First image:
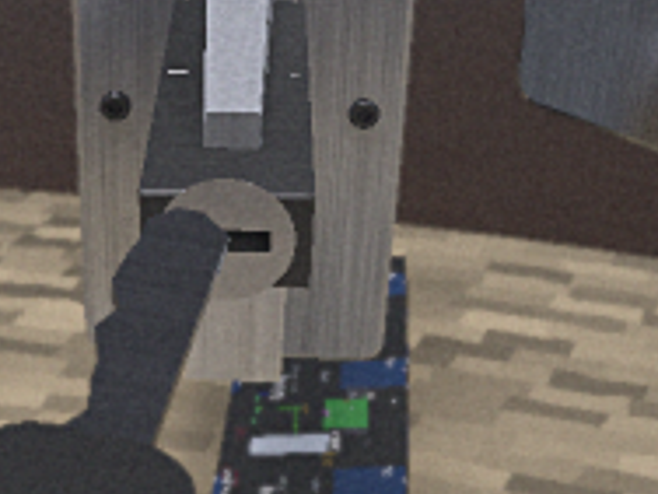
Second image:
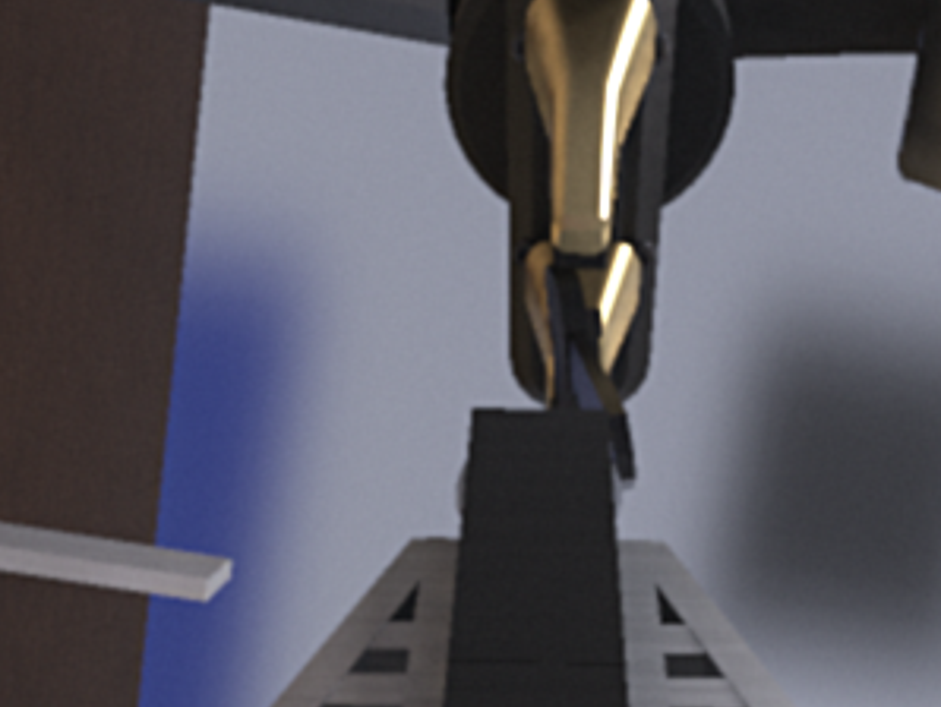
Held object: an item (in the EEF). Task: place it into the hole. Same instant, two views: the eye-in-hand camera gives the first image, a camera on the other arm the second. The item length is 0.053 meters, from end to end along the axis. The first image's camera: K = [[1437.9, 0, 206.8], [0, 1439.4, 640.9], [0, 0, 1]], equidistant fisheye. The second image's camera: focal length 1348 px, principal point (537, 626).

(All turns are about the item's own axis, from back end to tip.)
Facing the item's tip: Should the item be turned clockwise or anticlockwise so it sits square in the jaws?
Clockwise
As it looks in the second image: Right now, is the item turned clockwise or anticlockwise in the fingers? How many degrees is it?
Anticlockwise, 5°
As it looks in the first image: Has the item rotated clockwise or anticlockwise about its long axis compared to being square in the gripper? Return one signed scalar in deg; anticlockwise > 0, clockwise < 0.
-5
